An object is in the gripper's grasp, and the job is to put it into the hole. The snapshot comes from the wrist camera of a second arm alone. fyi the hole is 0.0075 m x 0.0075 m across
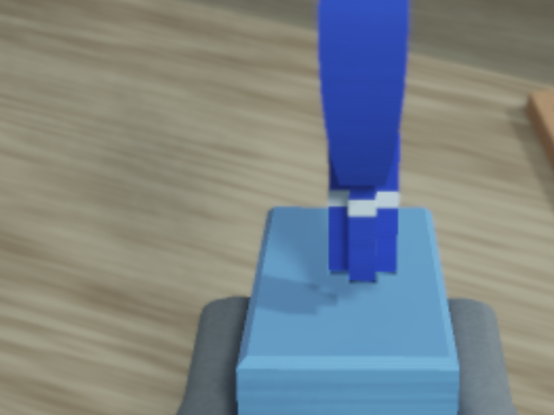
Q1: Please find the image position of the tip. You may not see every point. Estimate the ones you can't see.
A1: (362, 265)
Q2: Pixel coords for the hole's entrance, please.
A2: (362, 268)
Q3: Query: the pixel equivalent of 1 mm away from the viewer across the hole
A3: 3.7
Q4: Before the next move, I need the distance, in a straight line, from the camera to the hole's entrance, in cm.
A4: 12.4 cm
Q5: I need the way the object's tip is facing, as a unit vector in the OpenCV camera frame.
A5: [-0.01, 0.91, 0.42]
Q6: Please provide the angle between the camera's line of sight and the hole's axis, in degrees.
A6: 65°
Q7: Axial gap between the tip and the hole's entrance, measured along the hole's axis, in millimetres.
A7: 5.3 mm
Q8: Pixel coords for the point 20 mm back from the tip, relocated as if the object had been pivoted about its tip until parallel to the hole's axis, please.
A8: (365, 75)
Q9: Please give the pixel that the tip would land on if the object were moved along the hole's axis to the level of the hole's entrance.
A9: (362, 311)
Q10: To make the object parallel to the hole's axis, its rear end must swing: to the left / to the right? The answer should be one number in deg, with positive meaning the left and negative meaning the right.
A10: 0
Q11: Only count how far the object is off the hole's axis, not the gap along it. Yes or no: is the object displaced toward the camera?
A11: Yes
